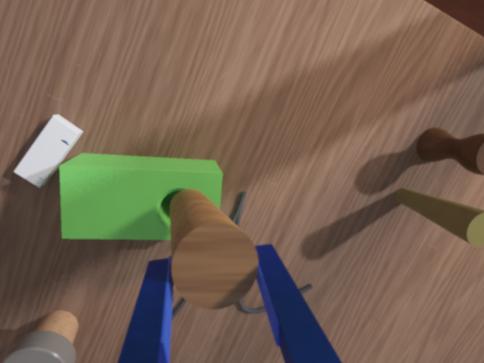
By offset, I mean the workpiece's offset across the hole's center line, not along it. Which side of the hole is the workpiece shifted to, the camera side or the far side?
The camera side, 5.0 mm.

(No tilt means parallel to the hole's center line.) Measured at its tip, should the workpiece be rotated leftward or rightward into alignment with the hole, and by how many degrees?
Rightward, 2°

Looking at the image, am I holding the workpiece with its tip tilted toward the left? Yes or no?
Yes

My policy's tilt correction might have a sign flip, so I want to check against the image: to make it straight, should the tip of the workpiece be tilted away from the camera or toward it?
The tip should be tilted toward the camera.

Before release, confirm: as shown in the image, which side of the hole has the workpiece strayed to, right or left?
Right

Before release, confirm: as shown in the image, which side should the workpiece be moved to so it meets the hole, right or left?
Left
